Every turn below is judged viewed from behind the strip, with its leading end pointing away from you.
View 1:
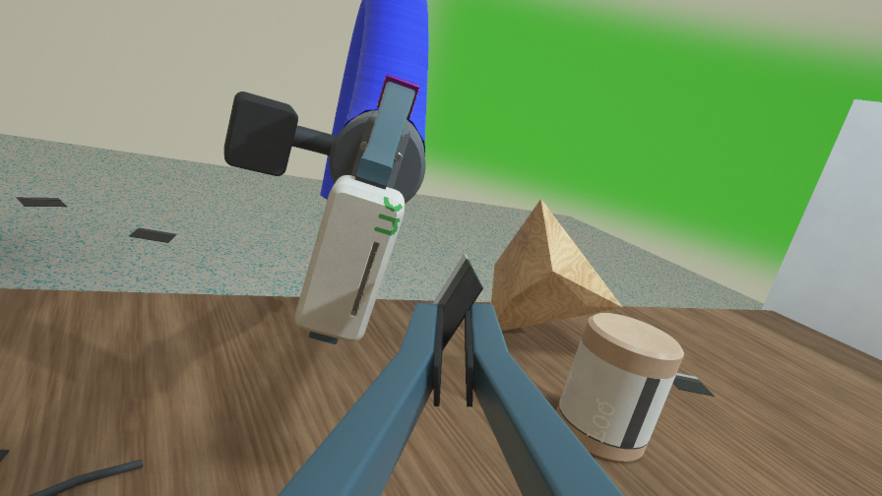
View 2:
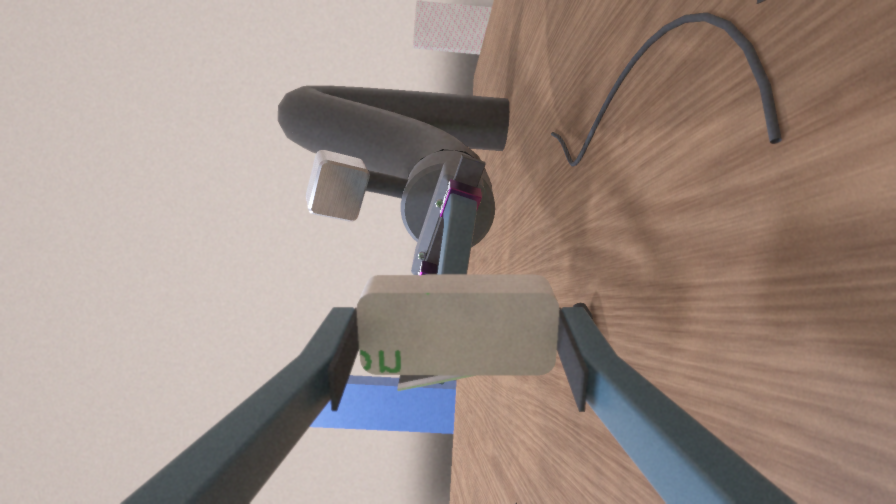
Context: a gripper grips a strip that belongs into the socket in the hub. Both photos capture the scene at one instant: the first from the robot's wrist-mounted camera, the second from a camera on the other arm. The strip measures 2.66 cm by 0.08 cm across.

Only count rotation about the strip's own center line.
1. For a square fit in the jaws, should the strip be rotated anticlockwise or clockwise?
anticlockwise
